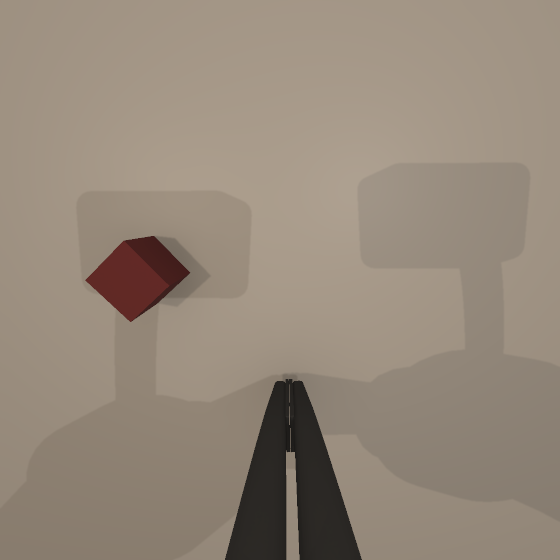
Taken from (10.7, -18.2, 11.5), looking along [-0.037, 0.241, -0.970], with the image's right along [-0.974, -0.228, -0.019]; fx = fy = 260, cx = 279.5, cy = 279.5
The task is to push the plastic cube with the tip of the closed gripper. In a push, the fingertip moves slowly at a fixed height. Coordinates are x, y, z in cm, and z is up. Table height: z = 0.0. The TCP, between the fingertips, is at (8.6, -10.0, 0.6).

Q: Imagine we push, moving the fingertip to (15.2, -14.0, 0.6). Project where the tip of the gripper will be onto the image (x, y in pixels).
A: (164, 286)

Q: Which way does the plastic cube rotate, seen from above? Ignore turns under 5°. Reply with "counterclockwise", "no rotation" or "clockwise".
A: no rotation
